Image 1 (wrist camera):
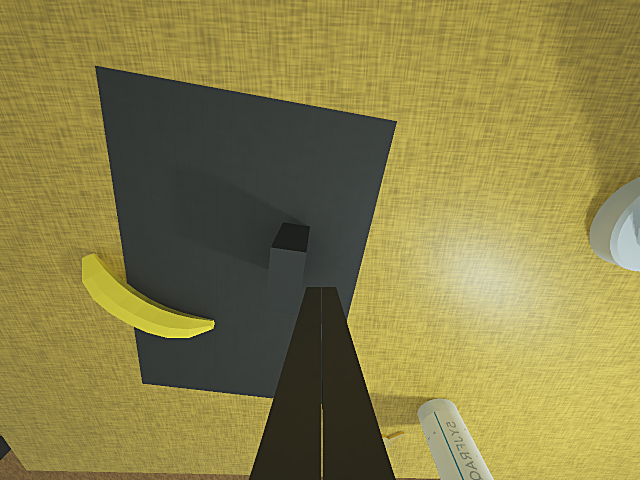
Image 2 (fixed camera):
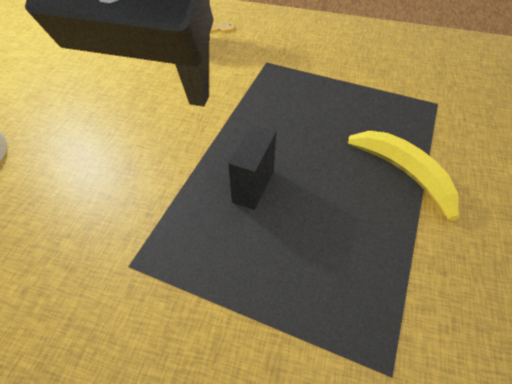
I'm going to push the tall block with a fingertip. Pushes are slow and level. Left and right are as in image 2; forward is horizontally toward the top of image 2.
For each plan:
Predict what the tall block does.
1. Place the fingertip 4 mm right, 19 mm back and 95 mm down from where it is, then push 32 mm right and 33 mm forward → It slides, and turns counterclockwise by about 15° (seen from above).
